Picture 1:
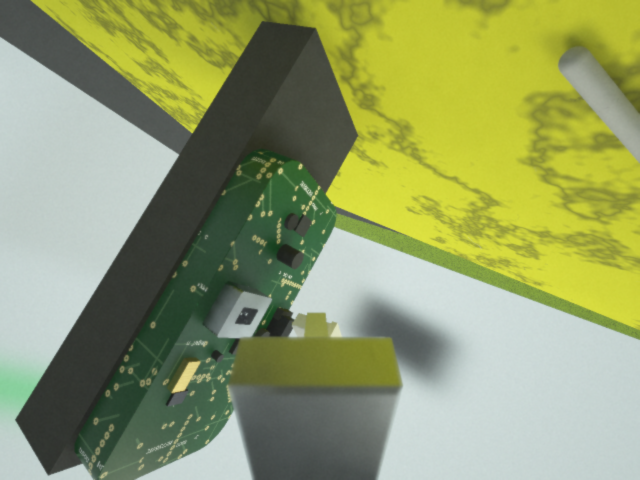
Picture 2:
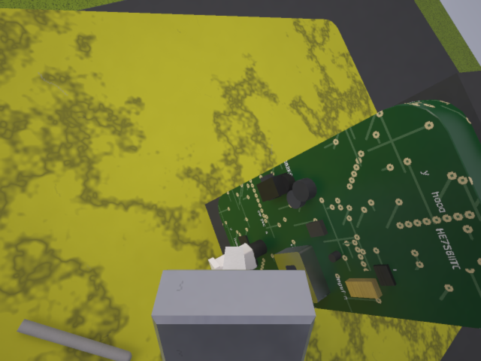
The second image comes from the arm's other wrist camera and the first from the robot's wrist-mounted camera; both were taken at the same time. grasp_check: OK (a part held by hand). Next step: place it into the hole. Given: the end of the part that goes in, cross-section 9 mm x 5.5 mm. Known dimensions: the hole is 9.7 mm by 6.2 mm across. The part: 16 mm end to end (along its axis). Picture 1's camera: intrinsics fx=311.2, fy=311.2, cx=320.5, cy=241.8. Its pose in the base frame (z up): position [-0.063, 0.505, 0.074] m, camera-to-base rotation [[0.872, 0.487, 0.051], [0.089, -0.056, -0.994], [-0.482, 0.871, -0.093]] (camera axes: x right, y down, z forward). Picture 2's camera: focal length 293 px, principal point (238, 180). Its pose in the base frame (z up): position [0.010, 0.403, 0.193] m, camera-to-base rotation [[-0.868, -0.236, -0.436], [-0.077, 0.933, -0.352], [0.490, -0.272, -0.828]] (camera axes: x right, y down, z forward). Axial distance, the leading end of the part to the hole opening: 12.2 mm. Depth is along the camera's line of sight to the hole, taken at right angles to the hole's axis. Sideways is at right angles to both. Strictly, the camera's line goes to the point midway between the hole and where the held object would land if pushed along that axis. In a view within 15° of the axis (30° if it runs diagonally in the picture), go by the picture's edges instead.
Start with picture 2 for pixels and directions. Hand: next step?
Swing the part's tail end 14.2° toward the viewer, pivoting on its tip. Roll it 30.3° anticlockwise, as seen from its tail end. Shift the part 15 mm toward the bottom of the picture and 1 mm toward the viewer. Then push it straight in.
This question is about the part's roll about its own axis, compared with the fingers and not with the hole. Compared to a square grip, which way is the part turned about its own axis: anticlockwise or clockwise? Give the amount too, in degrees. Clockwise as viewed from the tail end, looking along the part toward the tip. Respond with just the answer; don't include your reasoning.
Anticlockwise, 13.1°
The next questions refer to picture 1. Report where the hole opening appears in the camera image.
(247, 316)
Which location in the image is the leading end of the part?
(298, 325)
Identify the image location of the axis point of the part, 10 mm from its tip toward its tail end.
(321, 333)
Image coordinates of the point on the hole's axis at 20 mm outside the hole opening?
(292, 348)
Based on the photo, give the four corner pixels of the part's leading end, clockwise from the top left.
(298, 312), (304, 326), (297, 338), (290, 324)
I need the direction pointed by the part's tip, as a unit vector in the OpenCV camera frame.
[-0.86, -0.16, 0.48]
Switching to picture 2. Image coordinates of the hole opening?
(294, 277)
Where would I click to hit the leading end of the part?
(251, 254)
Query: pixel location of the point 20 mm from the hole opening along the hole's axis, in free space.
(255, 301)
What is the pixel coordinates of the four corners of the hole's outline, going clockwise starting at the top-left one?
(284, 265), (294, 265), (304, 289), (293, 289)
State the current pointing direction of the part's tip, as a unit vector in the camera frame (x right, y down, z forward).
[0.86, -0.38, 0.35]
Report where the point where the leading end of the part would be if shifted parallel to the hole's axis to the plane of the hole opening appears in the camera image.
(274, 243)
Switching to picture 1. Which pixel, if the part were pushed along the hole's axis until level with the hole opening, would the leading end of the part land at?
(273, 308)
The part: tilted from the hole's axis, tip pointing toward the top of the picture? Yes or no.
No
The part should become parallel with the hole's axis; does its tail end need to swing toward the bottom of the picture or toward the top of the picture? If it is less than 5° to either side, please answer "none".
Down
